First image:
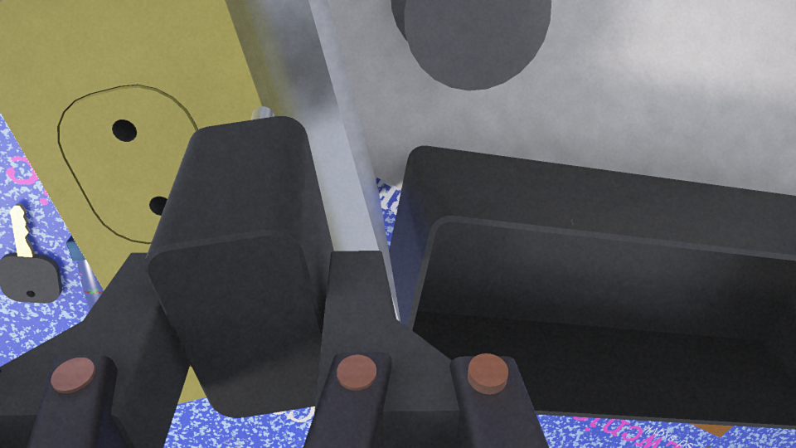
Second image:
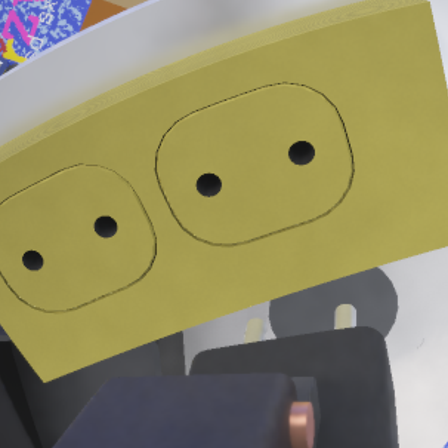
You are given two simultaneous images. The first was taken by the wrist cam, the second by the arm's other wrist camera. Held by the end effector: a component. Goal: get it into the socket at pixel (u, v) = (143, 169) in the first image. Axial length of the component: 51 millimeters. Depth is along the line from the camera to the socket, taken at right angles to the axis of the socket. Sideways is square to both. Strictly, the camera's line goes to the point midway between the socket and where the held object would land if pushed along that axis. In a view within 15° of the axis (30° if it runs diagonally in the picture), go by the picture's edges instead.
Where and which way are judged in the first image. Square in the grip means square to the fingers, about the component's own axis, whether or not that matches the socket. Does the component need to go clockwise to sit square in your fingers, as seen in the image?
Yes

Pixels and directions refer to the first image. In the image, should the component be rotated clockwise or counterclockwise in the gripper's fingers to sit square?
clockwise

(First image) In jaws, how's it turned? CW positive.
-6.4°

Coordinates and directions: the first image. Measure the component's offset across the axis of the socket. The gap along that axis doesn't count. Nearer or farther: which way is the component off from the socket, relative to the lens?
Nearer

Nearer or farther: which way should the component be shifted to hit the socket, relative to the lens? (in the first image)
Farther

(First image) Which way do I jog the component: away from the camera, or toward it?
away

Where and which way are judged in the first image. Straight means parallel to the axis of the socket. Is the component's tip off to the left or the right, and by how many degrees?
The left, 4.1°

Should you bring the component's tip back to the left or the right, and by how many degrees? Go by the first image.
The right, 4.1°

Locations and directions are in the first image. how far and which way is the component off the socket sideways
23.3 mm right

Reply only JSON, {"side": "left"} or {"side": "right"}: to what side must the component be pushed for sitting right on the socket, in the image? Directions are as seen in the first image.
{"side": "left"}

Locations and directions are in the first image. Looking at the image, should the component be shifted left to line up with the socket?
Yes

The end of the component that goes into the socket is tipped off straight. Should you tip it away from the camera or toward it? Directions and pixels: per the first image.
away

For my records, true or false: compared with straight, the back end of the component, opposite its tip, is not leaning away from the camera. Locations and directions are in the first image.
False

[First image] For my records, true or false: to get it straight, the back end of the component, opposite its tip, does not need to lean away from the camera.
True

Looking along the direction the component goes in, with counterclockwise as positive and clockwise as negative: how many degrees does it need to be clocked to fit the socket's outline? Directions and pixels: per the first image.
5.4°

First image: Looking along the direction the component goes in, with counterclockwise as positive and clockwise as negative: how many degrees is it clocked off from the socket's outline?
-5.4°
